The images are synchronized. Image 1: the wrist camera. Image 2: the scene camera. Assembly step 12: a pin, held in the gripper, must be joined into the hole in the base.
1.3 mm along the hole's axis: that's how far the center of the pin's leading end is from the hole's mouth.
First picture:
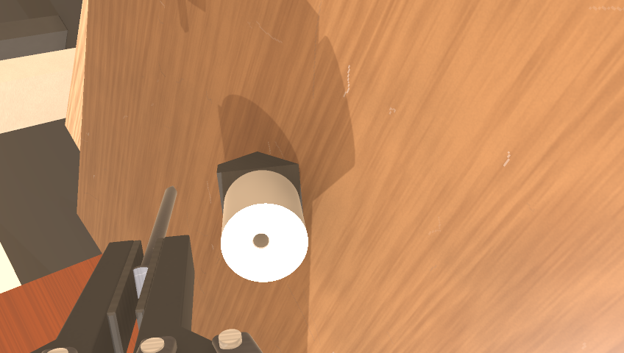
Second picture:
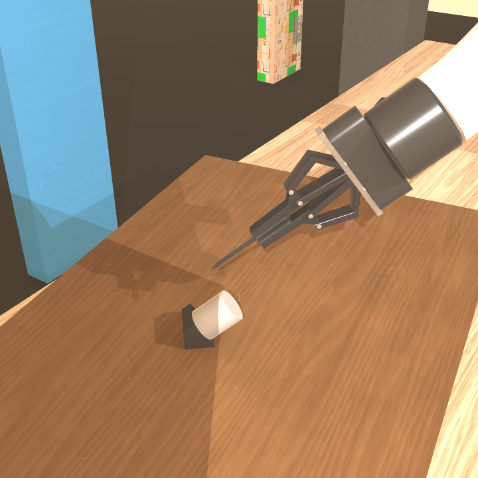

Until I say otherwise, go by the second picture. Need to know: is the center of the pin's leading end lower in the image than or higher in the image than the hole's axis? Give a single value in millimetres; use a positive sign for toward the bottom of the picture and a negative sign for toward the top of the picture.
-39.5
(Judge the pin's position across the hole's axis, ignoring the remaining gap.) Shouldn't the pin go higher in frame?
No
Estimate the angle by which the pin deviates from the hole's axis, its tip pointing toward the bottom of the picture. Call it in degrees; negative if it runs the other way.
0
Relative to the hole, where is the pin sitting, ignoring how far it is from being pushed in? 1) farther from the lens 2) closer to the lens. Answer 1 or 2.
1
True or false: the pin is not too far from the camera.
False
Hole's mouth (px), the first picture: (261, 240)
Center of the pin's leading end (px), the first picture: (172, 186)
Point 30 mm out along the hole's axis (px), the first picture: (263, 279)
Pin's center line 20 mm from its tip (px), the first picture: (166, 207)
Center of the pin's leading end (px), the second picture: (211, 268)
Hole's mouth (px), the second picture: (231, 303)
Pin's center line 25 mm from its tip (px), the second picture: (231, 254)
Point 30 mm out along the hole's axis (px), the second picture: (255, 286)
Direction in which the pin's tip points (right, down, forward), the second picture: [-0.80, 0.56, 0.23]
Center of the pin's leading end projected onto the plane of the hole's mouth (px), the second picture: (210, 269)
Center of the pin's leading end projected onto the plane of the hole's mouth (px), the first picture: (173, 185)
